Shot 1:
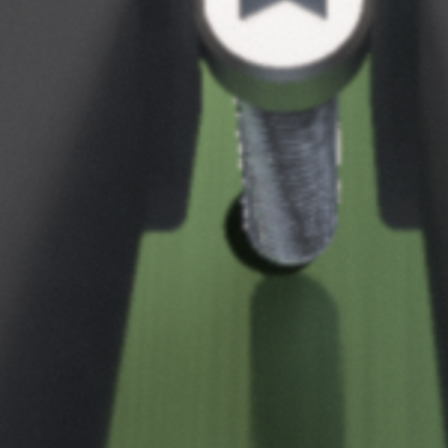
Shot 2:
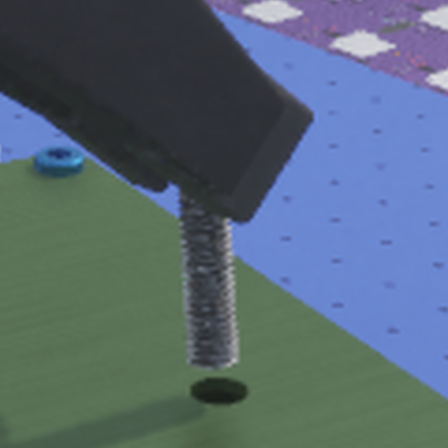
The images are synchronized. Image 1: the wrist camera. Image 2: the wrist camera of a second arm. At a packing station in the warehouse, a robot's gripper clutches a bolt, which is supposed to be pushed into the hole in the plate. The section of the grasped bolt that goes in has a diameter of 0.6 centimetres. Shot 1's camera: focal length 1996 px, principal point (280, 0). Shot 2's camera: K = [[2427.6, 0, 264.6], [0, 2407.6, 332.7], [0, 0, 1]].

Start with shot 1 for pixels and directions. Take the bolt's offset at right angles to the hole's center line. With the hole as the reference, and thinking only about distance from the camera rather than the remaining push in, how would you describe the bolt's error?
Closer to the camera than the target

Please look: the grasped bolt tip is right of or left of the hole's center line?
Right

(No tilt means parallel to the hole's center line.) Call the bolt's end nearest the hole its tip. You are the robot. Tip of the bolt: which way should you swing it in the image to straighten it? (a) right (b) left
b

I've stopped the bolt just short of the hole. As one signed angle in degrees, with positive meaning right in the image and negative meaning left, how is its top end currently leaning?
-8°
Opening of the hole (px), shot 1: (273, 228)
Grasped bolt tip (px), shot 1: (292, 223)
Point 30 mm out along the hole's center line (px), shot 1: (346, 10)
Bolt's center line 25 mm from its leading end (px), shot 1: (284, 35)
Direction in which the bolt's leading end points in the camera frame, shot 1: [0.02, 0.50, 0.87]
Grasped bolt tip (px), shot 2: (212, 361)
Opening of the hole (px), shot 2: (219, 391)
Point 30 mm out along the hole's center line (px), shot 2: (227, 149)
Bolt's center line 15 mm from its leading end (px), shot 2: (205, 236)
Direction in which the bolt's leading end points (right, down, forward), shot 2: [0.05, 0.94, 0.33]
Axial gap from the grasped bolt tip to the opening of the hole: 4 mm
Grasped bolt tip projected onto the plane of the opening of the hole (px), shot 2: (211, 396)
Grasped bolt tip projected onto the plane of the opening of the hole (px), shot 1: (282, 249)

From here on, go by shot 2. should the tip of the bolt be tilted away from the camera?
yes

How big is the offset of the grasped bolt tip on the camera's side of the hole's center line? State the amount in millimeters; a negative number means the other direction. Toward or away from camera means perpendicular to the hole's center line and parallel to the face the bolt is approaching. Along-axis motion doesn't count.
1

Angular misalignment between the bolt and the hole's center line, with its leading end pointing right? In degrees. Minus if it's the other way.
5

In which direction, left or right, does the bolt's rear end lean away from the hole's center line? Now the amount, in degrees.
Left, 5 degrees
